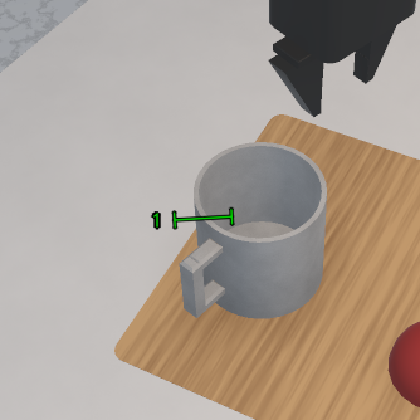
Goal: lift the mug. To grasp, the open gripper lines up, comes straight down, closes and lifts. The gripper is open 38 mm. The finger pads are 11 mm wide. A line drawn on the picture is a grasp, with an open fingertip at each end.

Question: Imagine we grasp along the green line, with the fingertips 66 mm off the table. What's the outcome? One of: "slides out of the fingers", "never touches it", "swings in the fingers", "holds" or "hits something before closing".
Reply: holds
